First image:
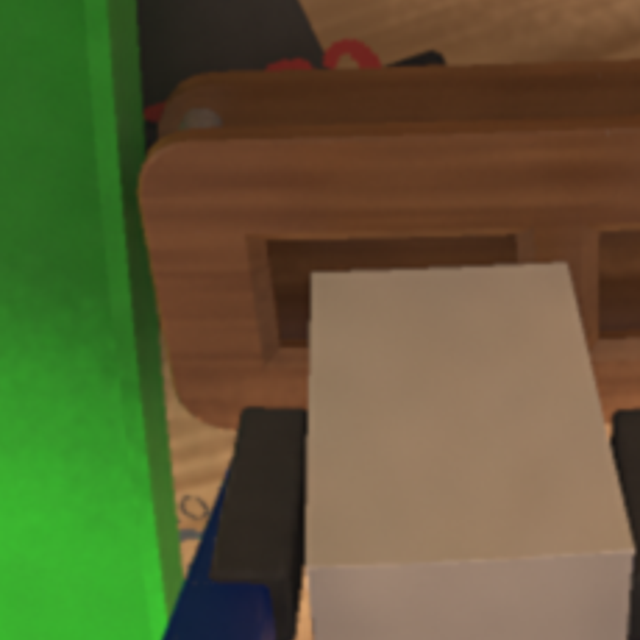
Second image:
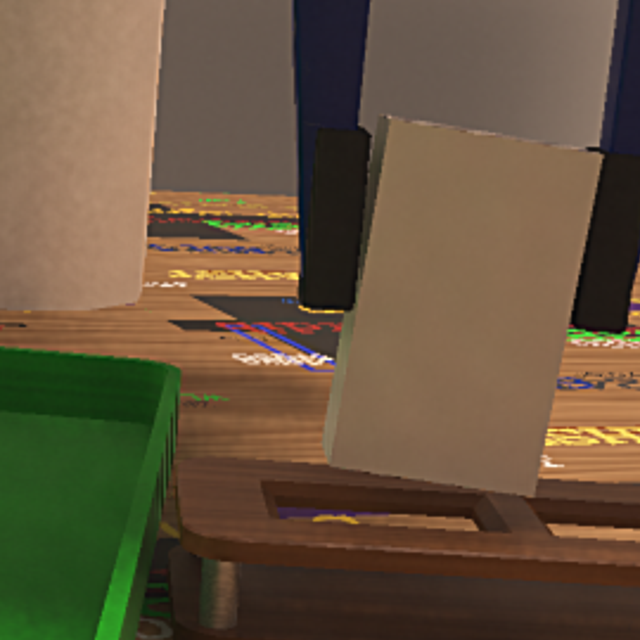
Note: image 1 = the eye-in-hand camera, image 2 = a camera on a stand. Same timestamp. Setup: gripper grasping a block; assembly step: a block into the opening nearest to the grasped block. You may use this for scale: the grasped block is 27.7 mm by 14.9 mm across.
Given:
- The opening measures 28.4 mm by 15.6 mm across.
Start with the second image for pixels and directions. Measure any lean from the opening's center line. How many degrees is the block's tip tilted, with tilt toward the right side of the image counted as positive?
-4°
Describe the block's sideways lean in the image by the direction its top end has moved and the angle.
Right, 4°
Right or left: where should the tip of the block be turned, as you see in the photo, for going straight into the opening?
right
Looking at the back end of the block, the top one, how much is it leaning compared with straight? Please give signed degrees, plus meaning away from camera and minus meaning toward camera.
+2°
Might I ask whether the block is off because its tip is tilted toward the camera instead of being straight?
Yes
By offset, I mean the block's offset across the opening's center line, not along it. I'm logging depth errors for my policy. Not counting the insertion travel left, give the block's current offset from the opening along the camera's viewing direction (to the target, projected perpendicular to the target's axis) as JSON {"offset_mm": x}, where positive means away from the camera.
{"offset_mm": 1.5}
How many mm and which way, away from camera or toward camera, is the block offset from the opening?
1.5 mm away from the camera.
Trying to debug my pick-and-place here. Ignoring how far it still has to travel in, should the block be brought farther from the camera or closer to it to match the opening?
Closer
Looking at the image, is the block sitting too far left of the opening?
No
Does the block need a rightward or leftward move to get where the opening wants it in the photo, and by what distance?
Leftward, 5.3 mm
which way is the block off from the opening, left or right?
right
